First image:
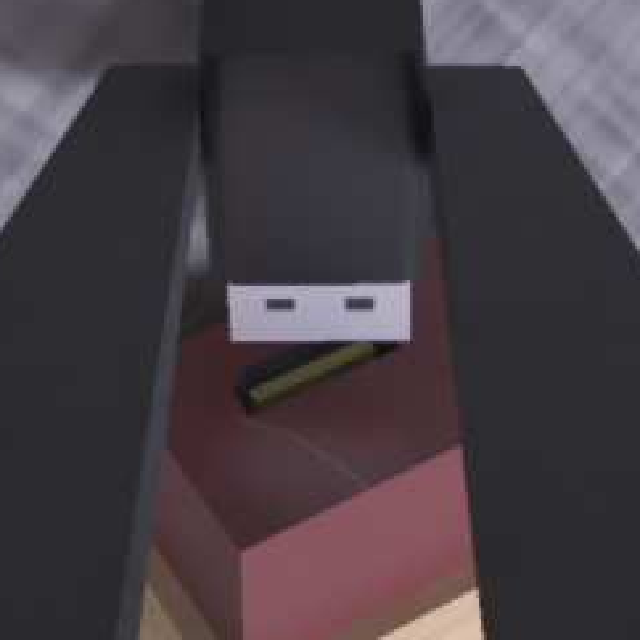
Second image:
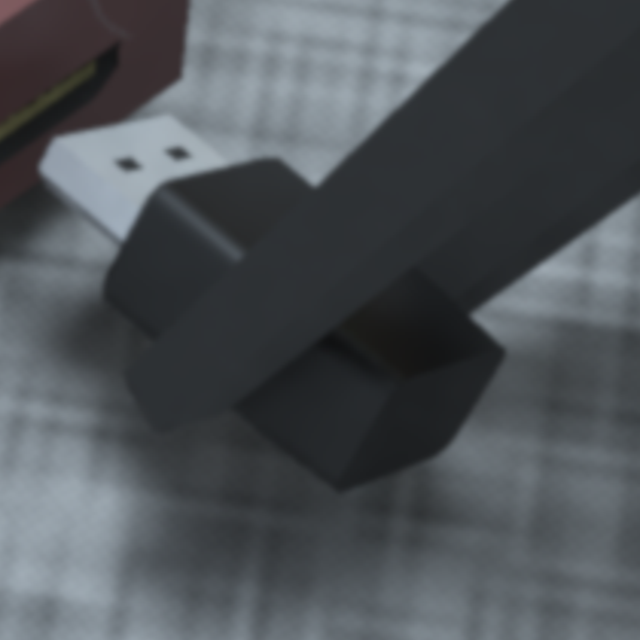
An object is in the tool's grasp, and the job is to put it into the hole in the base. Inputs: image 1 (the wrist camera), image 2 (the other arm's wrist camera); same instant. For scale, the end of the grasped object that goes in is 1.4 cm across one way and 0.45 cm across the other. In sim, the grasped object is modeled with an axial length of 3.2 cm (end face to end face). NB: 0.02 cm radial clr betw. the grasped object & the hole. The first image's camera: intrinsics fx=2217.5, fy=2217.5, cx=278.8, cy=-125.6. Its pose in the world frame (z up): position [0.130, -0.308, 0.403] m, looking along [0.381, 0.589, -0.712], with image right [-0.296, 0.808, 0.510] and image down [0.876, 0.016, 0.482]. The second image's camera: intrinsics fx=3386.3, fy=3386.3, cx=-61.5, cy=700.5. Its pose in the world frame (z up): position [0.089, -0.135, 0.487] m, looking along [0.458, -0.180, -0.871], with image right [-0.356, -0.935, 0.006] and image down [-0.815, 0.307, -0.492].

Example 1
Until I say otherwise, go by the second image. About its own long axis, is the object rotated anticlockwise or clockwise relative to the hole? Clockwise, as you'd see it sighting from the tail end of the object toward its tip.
Clockwise
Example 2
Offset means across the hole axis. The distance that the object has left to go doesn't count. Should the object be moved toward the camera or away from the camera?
away from the camera
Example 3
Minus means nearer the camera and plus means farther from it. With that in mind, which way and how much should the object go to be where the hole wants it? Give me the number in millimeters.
+1.0 mm
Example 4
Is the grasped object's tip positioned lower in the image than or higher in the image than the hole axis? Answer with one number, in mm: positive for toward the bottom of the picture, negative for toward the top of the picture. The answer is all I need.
-0.4
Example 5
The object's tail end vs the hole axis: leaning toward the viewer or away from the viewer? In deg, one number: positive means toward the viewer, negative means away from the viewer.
-0.7
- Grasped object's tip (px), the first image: (320,321)
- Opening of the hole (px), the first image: (312,362)
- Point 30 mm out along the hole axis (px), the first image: (311,76)
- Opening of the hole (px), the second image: (45,112)
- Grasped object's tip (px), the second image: (97,150)
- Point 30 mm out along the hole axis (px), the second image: (339,369)
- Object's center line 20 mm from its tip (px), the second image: (299,317)
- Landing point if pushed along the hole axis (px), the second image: (44,103)
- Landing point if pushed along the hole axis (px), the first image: (320,370)
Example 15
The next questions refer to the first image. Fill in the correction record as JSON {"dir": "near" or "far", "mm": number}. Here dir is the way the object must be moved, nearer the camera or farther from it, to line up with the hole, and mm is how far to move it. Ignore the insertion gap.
{"dir": "far", "mm": 0.9}
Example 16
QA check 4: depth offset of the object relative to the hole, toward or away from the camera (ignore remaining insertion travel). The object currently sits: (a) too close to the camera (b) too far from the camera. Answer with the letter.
a
